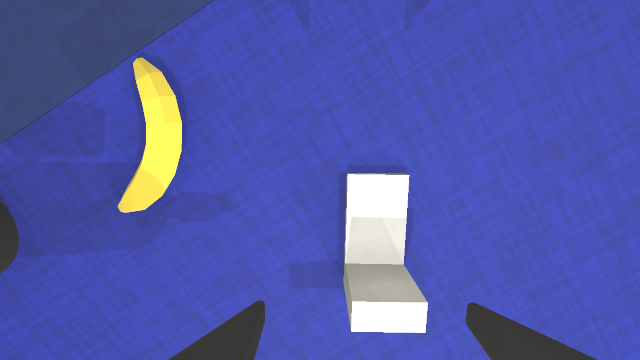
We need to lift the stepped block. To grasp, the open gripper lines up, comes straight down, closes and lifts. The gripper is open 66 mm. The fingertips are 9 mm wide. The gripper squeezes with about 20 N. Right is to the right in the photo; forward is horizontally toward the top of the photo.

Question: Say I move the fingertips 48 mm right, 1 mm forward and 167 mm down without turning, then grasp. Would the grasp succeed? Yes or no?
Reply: No
